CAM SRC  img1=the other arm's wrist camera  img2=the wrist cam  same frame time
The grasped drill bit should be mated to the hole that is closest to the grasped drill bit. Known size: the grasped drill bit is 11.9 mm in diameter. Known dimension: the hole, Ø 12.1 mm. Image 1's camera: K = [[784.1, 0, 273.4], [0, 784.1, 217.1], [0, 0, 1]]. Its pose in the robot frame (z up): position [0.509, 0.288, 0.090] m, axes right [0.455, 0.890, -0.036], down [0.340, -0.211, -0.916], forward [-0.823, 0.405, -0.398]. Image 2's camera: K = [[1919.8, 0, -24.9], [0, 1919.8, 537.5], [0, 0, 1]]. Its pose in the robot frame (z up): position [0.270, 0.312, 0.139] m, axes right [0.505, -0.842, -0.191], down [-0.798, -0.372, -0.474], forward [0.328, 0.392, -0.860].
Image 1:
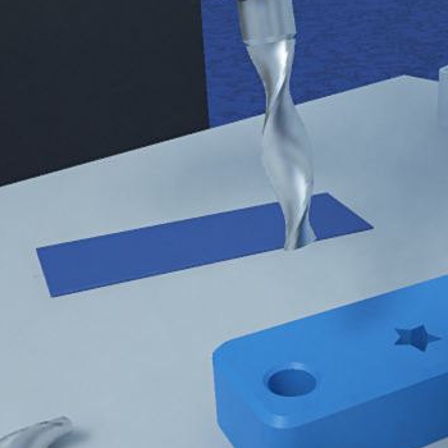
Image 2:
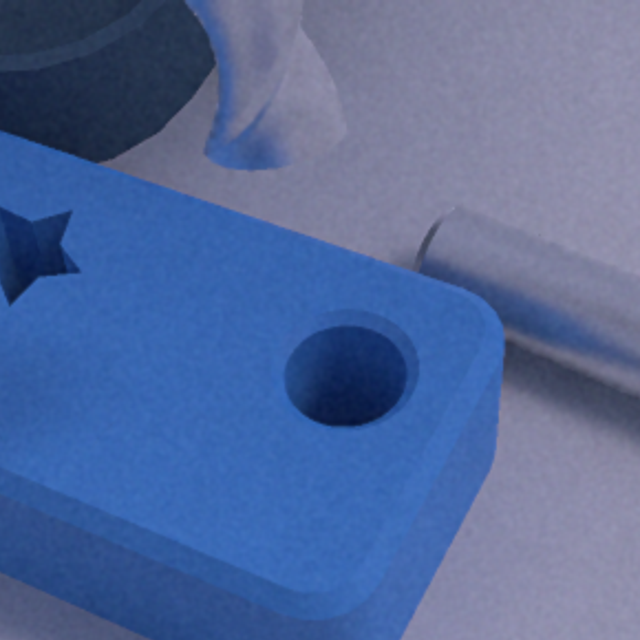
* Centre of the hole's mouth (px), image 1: [291, 379]
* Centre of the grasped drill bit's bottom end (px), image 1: [300, 243]
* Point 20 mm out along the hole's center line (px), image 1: [289, 308]
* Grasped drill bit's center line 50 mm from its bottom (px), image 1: [267, 26]
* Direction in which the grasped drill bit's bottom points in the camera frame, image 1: [0.15, 0.96, 0.22]
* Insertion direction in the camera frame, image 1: [0.04, 0.92, 0.40]
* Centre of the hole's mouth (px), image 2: [344, 369]
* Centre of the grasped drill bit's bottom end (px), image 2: [275, 139]
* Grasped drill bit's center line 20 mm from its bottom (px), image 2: [238, 13]
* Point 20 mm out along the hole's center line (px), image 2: [339, 247]
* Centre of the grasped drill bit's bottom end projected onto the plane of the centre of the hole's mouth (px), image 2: [295, 369]
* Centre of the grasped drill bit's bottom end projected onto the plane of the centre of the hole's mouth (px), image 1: [303, 369]
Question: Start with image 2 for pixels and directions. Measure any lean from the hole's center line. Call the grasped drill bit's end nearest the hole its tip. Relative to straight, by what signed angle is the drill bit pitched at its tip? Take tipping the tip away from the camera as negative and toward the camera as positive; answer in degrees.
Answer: -11.5°
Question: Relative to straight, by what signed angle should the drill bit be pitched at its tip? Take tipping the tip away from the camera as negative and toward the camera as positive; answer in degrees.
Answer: +11.5°
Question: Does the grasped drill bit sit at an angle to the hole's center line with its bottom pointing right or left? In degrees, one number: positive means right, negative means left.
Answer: +5.2
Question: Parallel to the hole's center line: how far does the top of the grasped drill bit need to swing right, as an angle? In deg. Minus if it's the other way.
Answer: +5.2
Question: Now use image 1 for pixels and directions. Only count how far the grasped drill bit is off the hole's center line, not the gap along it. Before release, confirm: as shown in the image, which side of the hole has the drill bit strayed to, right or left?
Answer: Right
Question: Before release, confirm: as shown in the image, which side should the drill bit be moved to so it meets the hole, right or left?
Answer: Left
